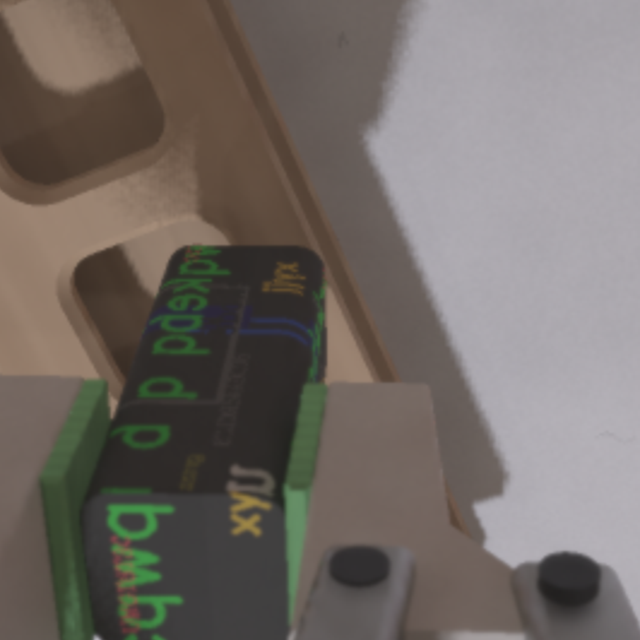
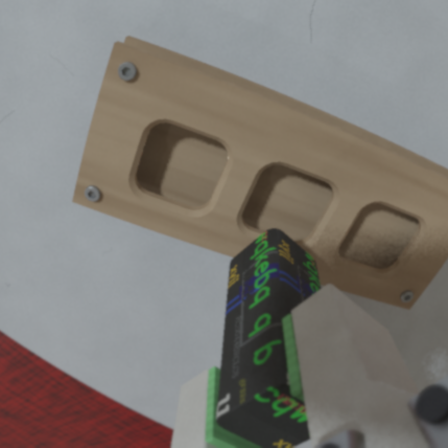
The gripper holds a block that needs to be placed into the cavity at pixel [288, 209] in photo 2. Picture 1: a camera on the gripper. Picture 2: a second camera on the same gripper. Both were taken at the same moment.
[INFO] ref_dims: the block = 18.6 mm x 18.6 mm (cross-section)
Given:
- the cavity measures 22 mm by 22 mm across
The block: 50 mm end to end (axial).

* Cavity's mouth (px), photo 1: [169, 317]
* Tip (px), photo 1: [248, 314]
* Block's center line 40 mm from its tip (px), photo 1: [203, 512]
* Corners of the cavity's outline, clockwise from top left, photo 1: [53, 271], [210, 212], [282, 361], [131, 414]
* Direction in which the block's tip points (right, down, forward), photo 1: [0.06, -0.49, 0.87]
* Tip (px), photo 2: [273, 264]
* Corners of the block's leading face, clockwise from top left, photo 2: [224, 264], [274, 223], [321, 264], [271, 301]
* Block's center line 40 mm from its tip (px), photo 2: [278, 382]
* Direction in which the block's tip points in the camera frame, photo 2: [0.01, -0.45, 0.89]
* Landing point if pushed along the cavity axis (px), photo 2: [270, 245]
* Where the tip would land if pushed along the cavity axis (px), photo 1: [258, 282]
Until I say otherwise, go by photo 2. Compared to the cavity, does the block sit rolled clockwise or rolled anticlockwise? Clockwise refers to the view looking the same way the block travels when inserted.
Clockwise
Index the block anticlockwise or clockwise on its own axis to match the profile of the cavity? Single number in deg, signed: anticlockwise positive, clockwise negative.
22
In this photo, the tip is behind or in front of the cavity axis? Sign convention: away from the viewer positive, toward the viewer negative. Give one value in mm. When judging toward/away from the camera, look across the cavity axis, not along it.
11
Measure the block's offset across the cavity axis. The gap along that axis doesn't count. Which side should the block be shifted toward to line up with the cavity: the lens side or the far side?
the lens side
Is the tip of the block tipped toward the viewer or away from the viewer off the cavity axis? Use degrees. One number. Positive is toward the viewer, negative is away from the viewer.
-1
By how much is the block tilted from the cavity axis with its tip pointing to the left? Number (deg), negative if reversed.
-2
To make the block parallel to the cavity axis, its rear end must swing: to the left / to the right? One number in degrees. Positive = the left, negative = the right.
-2
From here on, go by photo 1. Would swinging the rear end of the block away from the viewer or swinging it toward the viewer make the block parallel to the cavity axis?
Toward
